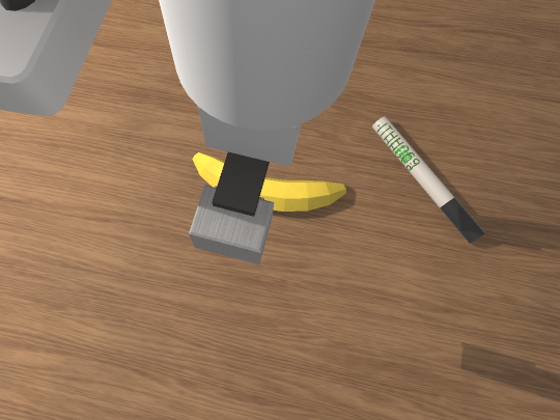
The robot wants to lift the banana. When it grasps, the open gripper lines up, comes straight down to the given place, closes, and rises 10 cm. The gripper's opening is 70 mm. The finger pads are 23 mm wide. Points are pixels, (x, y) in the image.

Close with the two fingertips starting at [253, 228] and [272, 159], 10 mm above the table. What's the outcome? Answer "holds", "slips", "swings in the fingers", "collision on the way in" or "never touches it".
holds
